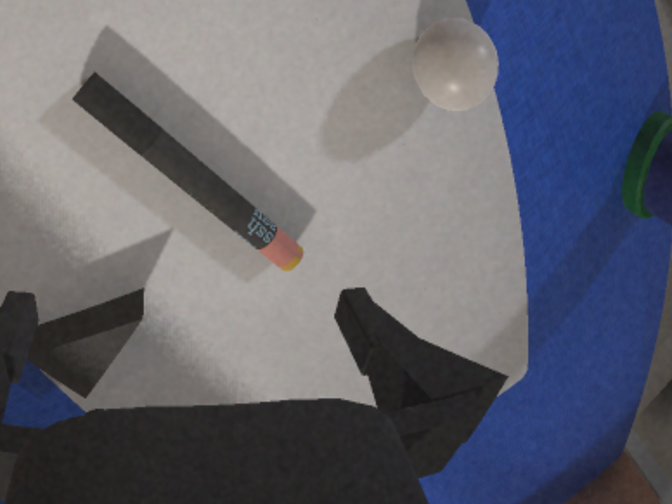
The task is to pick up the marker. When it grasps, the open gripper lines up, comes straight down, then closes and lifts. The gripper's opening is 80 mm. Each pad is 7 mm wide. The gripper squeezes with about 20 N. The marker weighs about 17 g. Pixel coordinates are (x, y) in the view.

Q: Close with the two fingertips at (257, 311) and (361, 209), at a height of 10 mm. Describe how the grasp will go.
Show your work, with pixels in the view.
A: Way in: clear.
Between the pads: nothing. They close 5 mm to the side of it.
Answer: The fingers miss it, and close on air.
